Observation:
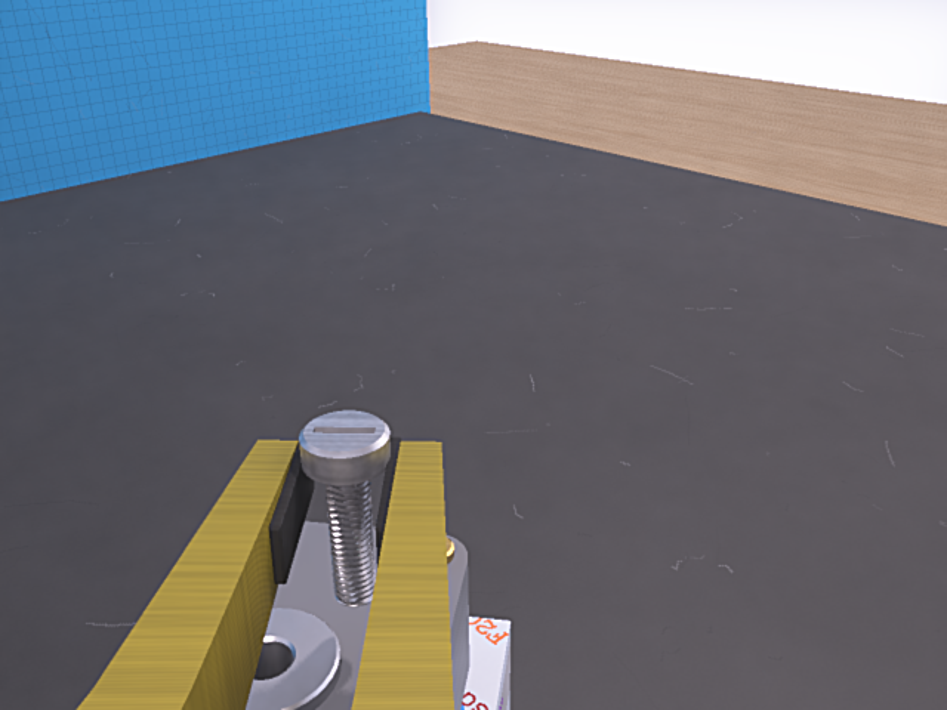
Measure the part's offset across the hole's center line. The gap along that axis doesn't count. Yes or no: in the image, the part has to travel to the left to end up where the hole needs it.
Yes
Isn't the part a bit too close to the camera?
No
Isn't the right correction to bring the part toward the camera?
Yes
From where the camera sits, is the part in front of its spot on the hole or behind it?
behind
